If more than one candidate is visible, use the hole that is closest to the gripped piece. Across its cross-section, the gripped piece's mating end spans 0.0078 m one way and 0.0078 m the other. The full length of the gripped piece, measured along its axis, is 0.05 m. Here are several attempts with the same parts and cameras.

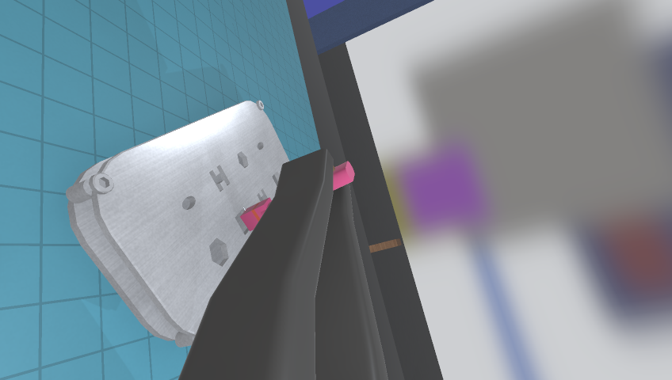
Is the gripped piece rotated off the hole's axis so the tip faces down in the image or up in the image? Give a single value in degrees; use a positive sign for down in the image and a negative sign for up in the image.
7
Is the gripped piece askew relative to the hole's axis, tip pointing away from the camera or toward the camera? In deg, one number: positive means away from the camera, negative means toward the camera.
-1
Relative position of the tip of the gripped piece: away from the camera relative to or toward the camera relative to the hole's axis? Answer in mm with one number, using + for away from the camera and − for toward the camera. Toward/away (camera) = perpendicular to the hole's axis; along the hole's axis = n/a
0
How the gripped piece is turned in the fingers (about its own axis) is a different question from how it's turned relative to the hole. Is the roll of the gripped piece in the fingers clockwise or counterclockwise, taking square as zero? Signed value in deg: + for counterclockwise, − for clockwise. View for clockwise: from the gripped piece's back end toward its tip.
-25
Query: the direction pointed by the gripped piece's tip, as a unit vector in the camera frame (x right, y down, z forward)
[-0.86, 0.41, 0.29]

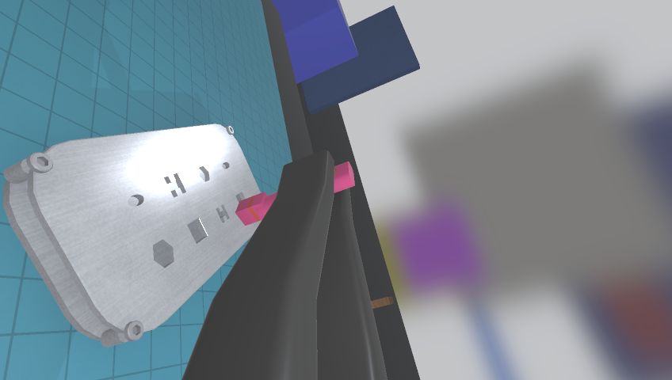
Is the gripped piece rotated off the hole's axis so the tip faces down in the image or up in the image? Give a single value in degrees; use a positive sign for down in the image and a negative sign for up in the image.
0
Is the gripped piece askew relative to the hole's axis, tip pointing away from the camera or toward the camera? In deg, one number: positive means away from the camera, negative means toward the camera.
0
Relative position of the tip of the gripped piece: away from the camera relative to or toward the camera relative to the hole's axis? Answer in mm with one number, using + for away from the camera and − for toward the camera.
3
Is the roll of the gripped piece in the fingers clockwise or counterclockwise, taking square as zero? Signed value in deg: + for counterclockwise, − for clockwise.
-10
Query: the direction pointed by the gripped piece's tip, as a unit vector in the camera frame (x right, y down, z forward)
[-0.91, 0.33, 0.23]

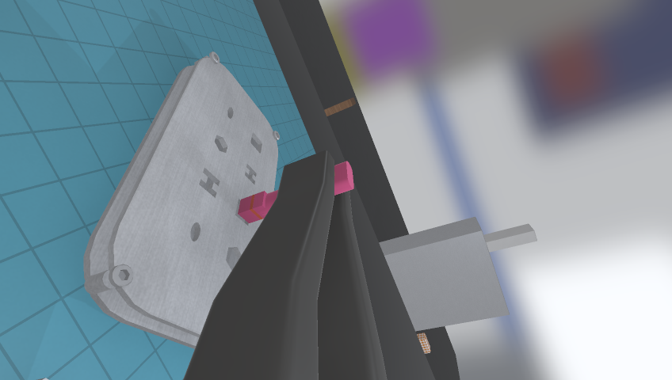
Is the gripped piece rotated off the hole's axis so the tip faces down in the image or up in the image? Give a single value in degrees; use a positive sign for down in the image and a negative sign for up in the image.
0
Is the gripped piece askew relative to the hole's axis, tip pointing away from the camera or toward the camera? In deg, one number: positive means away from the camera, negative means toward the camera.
0
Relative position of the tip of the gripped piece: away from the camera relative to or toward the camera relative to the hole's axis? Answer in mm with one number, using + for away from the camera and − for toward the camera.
0
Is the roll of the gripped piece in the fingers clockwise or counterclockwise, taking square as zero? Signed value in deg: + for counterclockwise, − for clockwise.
3
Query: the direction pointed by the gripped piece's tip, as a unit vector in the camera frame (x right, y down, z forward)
[-0.90, 0.31, 0.31]

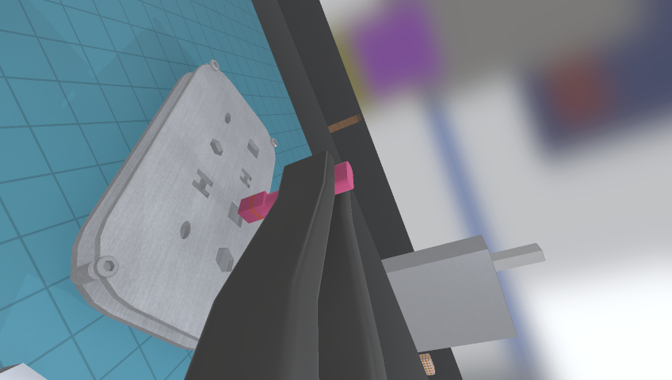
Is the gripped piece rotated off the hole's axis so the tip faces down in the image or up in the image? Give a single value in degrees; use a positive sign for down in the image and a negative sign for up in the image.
0
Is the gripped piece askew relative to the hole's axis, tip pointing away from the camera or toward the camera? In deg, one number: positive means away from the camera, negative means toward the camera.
0
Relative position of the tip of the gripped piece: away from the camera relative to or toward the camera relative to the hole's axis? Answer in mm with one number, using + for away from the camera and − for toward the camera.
0
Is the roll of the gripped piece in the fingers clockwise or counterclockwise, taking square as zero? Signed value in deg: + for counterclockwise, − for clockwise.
0
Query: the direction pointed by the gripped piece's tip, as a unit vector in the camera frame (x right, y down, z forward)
[-0.90, 0.31, 0.31]

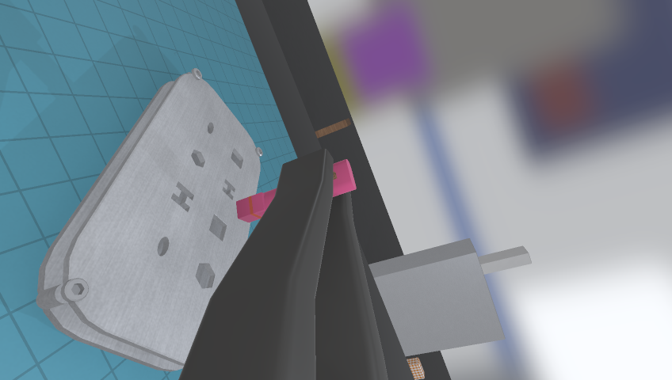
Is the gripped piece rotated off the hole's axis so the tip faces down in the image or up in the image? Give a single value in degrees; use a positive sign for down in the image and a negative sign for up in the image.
0
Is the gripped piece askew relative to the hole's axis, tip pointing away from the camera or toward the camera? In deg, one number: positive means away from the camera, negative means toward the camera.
-2
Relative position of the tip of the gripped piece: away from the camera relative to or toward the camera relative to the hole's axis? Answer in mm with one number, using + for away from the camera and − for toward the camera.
3
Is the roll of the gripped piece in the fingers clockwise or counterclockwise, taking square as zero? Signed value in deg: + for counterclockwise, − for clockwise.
23
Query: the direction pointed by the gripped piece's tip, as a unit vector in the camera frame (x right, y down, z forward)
[-0.91, 0.32, 0.25]

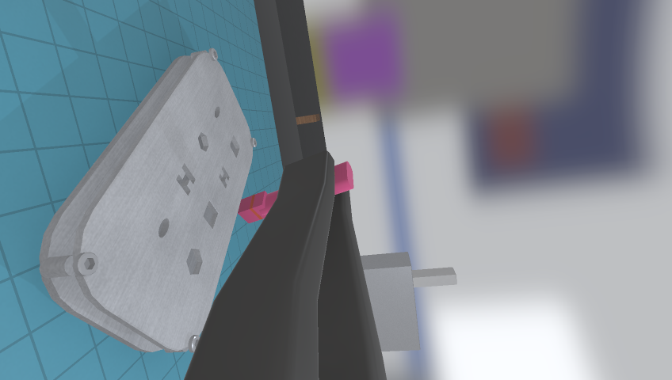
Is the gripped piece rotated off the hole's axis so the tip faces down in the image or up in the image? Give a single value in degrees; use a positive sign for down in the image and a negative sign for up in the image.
11
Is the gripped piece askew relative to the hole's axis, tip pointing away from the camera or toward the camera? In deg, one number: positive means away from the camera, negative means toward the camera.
10
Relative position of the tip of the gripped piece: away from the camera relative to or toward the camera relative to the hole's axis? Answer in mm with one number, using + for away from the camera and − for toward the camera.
5
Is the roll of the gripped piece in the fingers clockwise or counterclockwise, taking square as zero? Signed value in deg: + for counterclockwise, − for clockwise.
0
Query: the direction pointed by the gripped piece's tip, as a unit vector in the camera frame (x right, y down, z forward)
[-0.90, 0.31, 0.31]

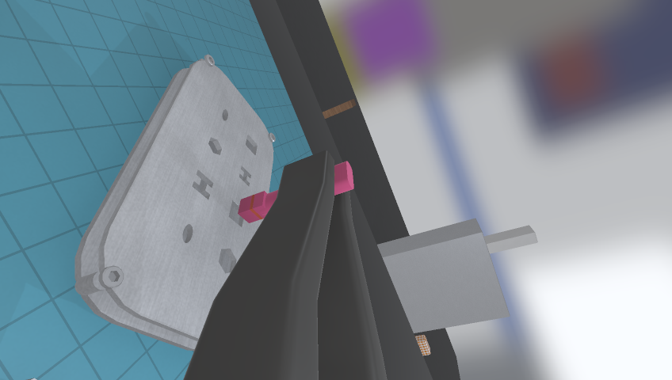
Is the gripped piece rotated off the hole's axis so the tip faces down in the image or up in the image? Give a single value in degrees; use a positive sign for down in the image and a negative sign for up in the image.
0
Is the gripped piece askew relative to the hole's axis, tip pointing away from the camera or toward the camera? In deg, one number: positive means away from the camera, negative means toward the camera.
0
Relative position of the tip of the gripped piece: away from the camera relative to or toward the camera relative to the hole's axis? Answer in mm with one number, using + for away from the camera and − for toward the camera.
0
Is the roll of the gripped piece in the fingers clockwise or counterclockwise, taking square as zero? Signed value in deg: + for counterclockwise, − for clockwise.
3
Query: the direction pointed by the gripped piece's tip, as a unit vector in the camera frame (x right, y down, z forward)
[-0.90, 0.31, 0.32]
